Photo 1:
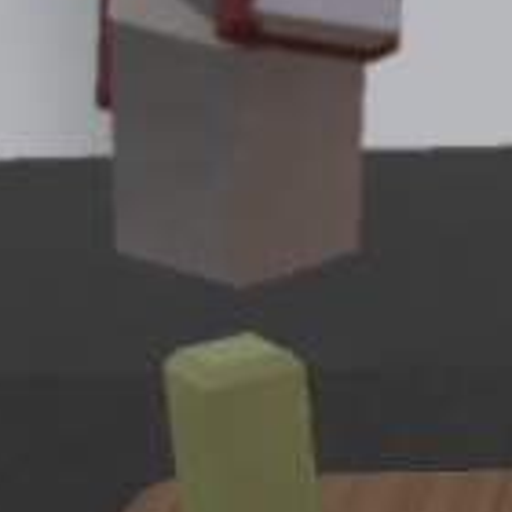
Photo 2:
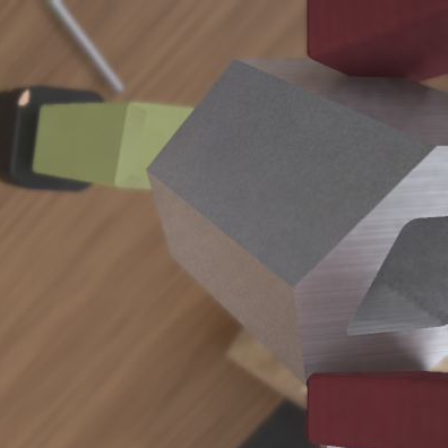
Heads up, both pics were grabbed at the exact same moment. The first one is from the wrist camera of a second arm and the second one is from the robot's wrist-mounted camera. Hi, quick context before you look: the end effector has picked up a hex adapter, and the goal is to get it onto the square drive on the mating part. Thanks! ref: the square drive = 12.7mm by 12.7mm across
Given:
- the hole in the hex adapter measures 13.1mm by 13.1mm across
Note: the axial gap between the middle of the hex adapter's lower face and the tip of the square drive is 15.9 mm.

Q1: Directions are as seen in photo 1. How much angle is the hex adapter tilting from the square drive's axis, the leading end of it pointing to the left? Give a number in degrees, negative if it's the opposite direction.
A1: +5
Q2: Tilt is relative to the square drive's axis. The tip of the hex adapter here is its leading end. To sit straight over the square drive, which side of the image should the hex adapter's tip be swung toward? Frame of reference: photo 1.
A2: Right
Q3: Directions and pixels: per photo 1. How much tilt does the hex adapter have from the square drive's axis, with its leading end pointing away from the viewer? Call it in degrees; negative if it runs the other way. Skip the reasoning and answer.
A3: +17
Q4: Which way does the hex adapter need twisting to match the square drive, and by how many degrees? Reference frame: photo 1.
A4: Clockwise, 7°
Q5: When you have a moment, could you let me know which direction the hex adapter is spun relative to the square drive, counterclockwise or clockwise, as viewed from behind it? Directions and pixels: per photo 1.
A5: Counterclockwise
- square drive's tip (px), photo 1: (231, 349)
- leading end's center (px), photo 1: (236, 217)
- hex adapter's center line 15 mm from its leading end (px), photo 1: (237, 102)
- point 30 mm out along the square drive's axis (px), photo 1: (204, 99)
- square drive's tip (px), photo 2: (164, 148)
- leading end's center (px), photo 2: (250, 163)
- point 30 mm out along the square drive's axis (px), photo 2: (333, 161)
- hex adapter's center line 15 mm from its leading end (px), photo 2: (330, 213)
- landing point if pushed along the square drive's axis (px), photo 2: (173, 156)
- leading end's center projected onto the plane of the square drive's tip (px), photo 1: (250, 348)
